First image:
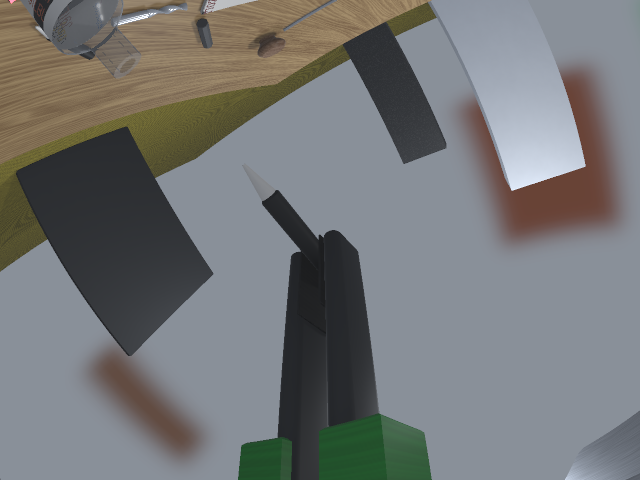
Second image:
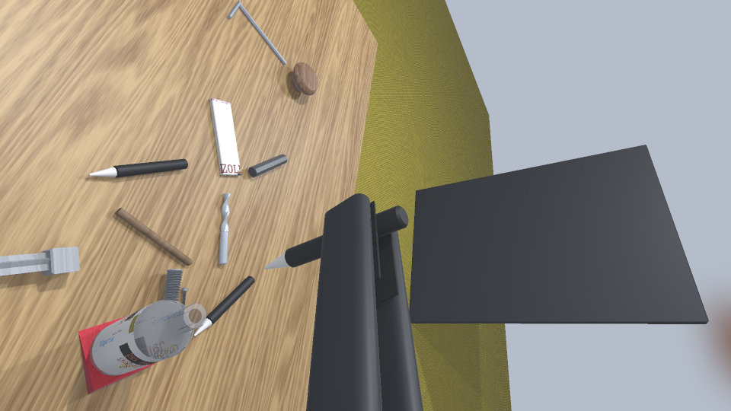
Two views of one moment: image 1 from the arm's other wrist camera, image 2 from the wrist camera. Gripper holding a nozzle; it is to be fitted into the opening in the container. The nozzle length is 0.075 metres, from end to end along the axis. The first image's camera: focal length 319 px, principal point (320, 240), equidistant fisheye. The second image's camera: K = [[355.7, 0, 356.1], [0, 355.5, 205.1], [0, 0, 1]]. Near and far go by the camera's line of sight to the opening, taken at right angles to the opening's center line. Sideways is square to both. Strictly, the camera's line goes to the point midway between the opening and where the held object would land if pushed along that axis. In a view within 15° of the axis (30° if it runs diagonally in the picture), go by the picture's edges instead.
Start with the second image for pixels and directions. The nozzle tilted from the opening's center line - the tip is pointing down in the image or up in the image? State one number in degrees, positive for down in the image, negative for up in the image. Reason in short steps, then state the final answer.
Tip at (265, 267)
50 mm back along its center line: (350, 235)
If it were straight, that would be at (346, 230)
The difference has a component of 6.7 px down in the image
At about 2.46 px/mm, that's 6.7 / 2.46 = 2.7 mm
Its back end leans asin(2.7 / 50) = 3° that way, so its tip points up in the image
So: -3
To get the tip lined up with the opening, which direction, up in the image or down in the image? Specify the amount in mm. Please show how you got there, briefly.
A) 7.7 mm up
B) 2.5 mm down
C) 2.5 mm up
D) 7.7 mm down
Tip at (265, 267), opening at (195, 315)
Gap along the axis ≈ 63.2 mm
Pushed straight in, it lands at (191, 302)
Its miss has a component of 13.9 px up in the image
Scale that way ≈ 1.8 px/mm
Offset = 13.9 / 1.8 = 7.7 mm
So: D
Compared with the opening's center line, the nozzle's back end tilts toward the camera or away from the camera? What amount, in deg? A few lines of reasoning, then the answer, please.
If it were straight, the nozzle would be seen about 44° from end-on
It's seen about 45° from end-on
Its back end leans 45 - 44 = 1° away from the camera, so its tip points toward the camera
So: 1 degree away
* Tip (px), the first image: (243, 164)
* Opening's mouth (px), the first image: (127, 65)
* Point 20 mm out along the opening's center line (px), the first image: (157, 98)
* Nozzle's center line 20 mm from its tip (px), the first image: (274, 202)
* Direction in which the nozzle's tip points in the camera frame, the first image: [-0.58, -0.72, -0.38]
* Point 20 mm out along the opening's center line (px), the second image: (216, 306)
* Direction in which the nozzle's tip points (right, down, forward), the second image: [-0.81, 0.34, 0.47]
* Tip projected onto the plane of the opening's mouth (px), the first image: (143, 54)
